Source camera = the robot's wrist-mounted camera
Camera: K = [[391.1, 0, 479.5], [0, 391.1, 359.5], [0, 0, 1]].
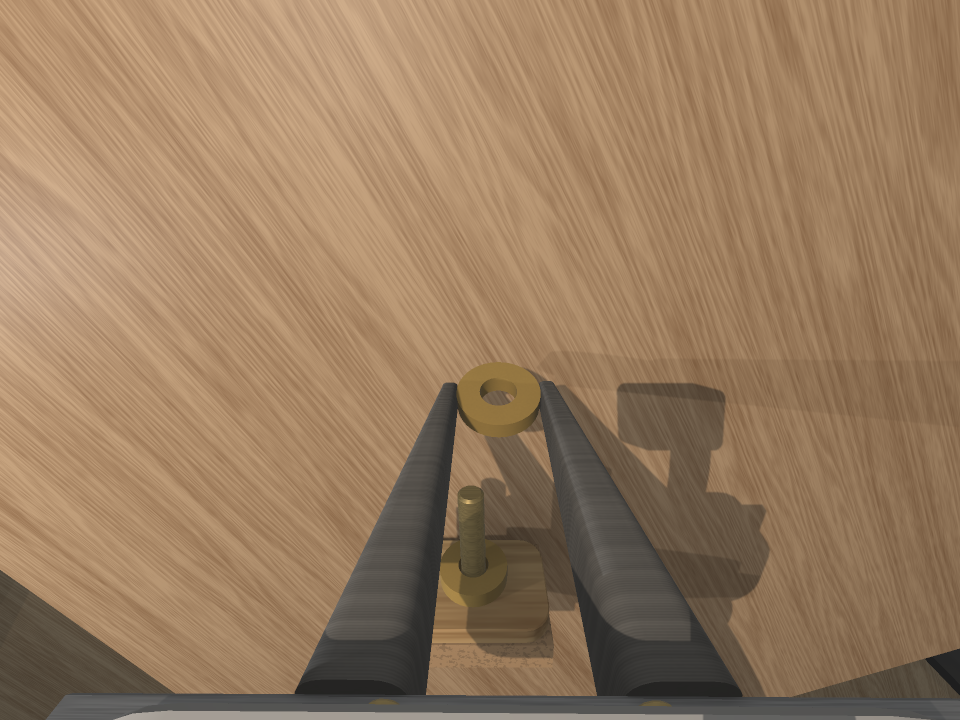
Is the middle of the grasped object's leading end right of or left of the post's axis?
Right
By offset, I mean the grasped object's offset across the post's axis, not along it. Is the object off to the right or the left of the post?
It's off to the right.
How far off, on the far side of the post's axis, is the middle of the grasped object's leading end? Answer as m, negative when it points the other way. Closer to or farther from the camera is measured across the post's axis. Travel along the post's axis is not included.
0.0005
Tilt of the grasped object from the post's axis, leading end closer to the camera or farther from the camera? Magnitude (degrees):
Farther, 21°
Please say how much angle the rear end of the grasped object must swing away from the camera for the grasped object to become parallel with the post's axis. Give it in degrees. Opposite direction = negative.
21
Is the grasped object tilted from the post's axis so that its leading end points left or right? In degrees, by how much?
Right, 1°
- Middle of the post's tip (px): (470, 492)
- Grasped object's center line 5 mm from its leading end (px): (498, 395)
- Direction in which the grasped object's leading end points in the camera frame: [0.03, 0.73, 0.69]
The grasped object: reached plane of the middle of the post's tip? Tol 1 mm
No
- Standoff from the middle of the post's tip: 0.0421 m
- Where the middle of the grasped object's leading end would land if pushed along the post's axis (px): (499, 490)
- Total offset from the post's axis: 0.0122 m
